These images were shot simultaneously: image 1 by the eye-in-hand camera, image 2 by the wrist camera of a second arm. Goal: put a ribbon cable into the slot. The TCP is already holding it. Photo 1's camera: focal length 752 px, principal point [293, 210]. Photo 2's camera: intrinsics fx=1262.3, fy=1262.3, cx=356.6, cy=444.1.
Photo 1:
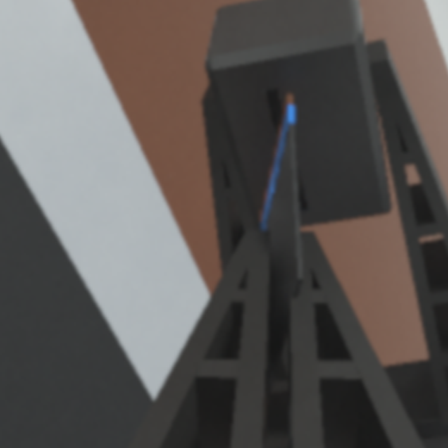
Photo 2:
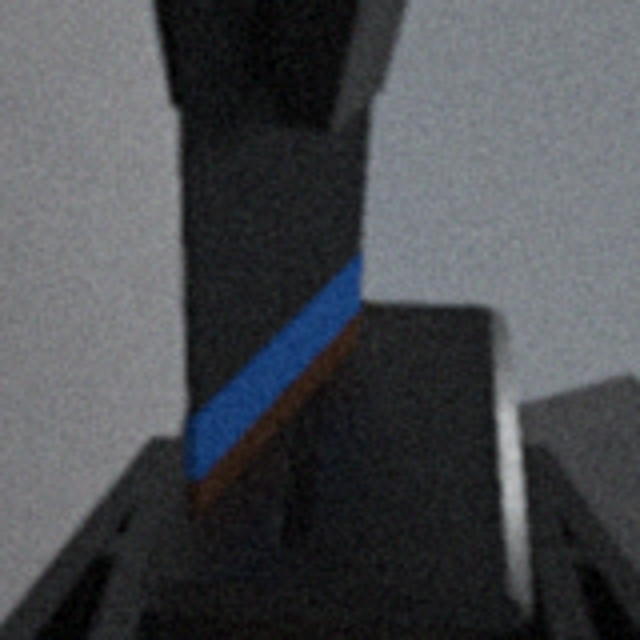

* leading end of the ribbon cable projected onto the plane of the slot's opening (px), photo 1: [276, 155]
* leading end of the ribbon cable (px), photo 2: [279, 422]
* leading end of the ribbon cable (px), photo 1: [276, 156]
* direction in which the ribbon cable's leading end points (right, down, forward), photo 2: [-0.06, 0.78, 0.63]
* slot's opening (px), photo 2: [305, 429]
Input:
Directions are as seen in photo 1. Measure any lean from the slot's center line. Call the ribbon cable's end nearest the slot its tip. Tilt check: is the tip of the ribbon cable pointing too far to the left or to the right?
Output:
left
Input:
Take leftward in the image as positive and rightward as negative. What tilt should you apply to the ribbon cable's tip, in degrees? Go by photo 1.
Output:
-3°
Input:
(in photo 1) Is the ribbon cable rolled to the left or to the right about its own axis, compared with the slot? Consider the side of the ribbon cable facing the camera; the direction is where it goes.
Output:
right
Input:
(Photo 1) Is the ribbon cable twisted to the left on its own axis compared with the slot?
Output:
no
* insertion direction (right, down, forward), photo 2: [-0.01, 0.78, 0.63]
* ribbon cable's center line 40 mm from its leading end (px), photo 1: [279, 300]
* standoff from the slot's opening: 0 mm
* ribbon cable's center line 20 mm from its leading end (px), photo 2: [286, 213]
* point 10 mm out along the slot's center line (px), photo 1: [286, 184]
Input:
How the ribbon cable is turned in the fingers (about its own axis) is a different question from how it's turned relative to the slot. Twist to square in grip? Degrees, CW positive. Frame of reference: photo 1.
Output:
-10°
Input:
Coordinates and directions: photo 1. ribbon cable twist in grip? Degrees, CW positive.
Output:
+10°
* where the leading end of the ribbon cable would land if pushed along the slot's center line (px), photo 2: [279, 426]
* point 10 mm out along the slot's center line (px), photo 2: [304, 331]
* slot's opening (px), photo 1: [287, 154]
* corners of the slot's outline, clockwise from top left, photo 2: [306, 333], [329, 334], [305, 547], [276, 545]
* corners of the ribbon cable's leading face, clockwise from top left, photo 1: [287, 94], [292, 95], [266, 211], [261, 211]
